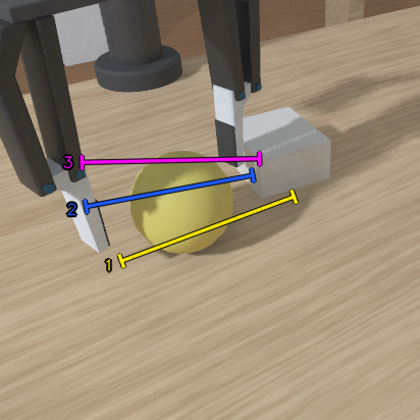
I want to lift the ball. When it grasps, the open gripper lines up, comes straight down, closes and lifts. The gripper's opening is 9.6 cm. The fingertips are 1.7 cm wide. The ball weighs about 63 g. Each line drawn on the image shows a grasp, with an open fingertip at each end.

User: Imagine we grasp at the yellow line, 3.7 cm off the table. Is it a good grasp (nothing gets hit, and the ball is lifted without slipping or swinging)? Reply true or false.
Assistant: false
